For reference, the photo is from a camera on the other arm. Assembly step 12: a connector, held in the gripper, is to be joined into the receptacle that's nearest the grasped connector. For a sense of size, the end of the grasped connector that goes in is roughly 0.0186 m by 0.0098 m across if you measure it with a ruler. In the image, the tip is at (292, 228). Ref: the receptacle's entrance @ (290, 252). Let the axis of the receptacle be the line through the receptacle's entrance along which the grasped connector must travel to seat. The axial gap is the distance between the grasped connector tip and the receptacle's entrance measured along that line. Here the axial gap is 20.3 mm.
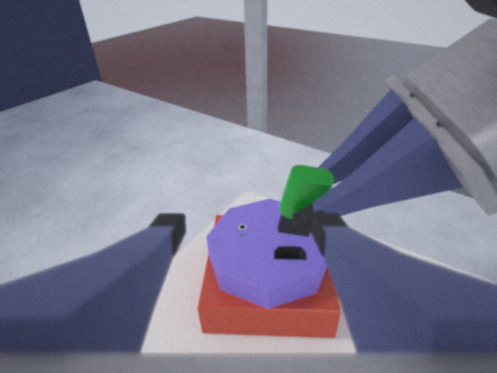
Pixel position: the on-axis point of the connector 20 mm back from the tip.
(301, 205)

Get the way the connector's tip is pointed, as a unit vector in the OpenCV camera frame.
[-0.16, 0.74, 0.65]

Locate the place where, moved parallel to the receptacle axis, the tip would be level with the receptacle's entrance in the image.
(291, 252)

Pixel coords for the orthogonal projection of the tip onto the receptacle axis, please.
(291, 229)

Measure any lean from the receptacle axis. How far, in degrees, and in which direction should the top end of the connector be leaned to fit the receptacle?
11.4° to the left

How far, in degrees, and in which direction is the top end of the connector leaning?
11.4° to the right

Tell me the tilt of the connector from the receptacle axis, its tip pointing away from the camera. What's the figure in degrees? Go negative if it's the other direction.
+3.3

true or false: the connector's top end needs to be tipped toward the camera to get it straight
false

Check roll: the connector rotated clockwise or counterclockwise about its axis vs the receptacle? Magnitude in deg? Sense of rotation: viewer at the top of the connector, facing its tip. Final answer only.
0.0°

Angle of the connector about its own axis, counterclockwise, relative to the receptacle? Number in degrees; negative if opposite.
0.0
